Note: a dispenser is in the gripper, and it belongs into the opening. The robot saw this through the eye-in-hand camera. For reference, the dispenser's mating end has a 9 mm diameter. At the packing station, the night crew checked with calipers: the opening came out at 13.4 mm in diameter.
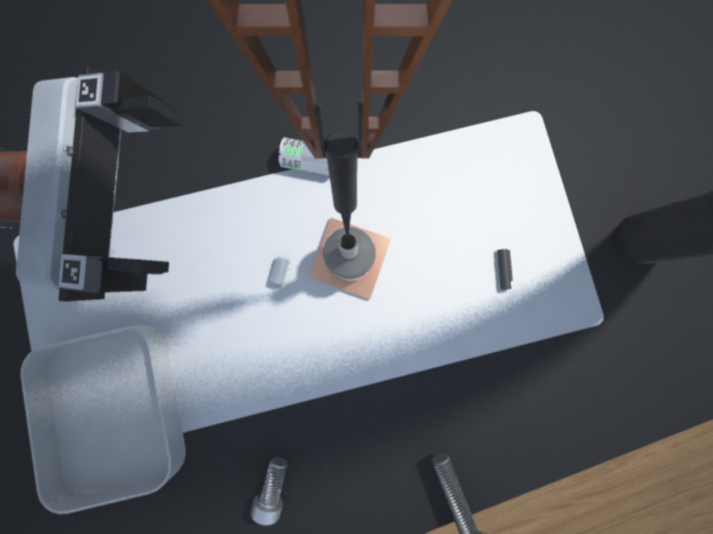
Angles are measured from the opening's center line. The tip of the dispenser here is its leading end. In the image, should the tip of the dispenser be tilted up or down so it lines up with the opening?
up
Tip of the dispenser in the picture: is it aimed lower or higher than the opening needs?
lower
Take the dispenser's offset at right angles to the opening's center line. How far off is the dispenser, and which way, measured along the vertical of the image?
3.2 mm toward the top
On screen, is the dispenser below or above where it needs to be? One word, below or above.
above
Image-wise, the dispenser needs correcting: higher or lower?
Lower
